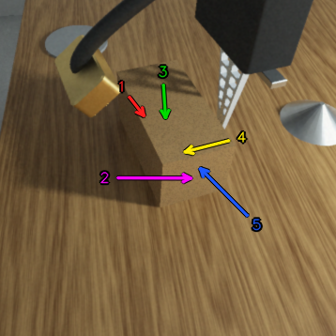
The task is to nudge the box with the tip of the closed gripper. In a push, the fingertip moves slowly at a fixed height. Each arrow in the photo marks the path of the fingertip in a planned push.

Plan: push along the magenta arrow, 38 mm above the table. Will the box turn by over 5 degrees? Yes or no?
Yes
